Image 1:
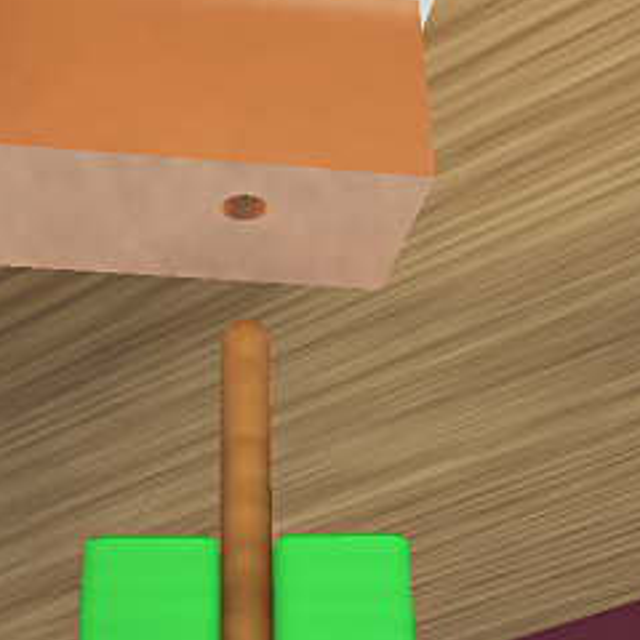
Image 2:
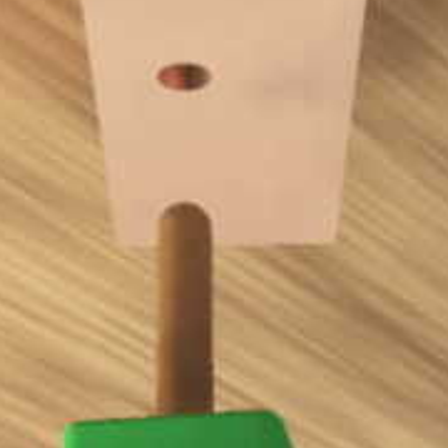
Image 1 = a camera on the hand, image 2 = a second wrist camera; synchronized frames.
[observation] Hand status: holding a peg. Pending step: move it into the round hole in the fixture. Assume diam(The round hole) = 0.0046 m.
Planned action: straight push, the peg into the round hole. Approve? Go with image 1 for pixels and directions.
Yes. It's lined up and straight, so push it straight in.
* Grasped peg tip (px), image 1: [244, 320]
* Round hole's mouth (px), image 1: [244, 207]
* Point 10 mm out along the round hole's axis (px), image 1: [244, 300]
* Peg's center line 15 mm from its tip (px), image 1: [245, 476]
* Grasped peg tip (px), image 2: [184, 205]
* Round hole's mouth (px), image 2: [184, 77]
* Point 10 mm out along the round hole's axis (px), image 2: [184, 182]
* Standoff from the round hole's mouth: 12.1 mm
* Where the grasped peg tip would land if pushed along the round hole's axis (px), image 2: [184, 77]
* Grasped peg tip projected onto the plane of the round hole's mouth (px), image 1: [244, 207]
